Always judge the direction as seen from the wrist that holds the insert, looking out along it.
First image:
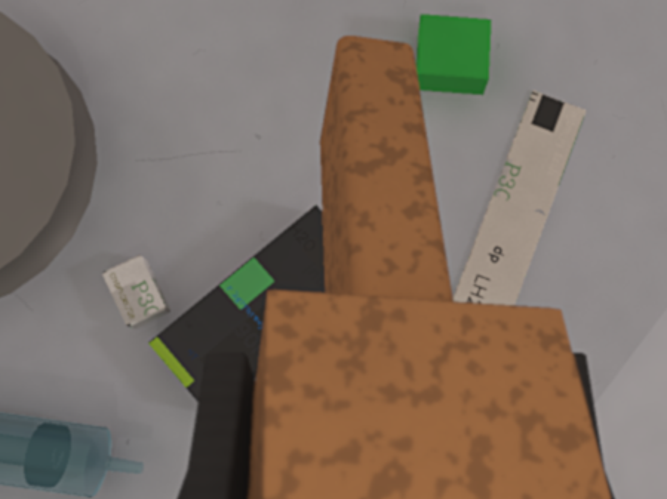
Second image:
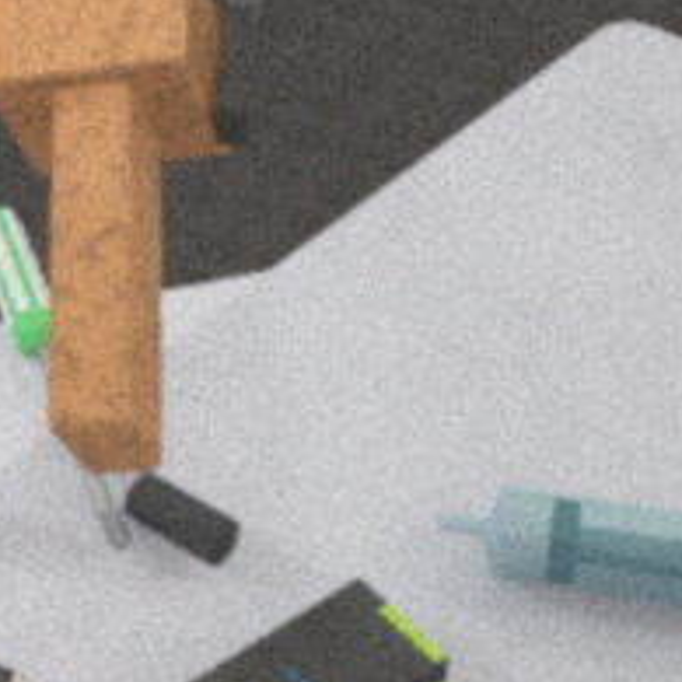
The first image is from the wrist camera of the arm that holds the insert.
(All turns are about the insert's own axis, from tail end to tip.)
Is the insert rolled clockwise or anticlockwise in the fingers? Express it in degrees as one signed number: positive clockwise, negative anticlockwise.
12.1

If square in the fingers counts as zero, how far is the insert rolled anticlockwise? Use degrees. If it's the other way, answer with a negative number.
-12.1
